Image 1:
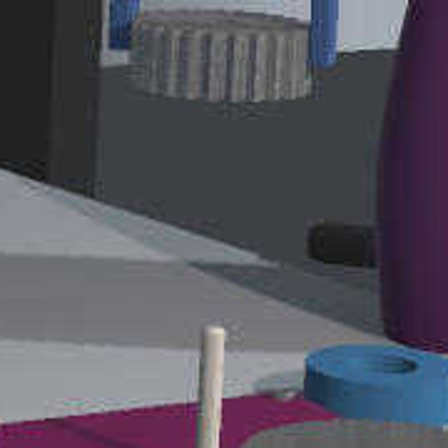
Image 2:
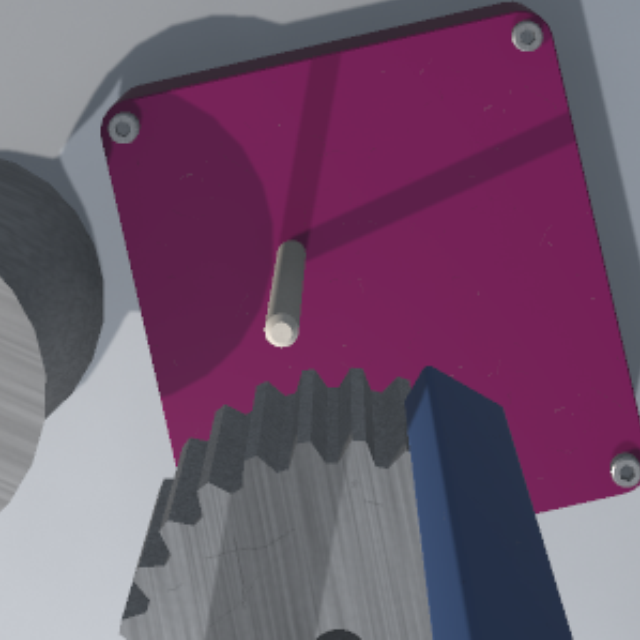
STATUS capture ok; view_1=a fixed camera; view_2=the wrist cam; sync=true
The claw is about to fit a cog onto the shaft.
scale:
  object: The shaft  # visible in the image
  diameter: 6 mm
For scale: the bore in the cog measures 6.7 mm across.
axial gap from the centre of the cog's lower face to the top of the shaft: 60 mm
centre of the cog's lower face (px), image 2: [339, 560]
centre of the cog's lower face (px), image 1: [219, 86]
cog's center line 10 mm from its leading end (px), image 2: [338, 617]
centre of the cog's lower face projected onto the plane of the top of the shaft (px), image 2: [339, 342]
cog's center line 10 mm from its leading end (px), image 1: [221, 47]
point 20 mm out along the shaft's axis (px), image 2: [274, 387]

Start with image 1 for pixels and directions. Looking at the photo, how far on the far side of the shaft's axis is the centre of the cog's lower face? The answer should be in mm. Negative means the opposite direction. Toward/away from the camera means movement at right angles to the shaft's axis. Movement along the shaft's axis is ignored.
10

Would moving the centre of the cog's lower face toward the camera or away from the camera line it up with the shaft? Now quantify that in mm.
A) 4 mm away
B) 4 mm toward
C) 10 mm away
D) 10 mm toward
D

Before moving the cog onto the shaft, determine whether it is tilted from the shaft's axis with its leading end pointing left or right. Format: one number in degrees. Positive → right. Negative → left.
0
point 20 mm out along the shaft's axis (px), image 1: [217, 250]
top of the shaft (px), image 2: [281, 333]
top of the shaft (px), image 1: [213, 327]
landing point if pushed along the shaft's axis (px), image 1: [207, 317]

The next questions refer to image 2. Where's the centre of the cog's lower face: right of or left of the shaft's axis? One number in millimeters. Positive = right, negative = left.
10

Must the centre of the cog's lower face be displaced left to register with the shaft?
yes
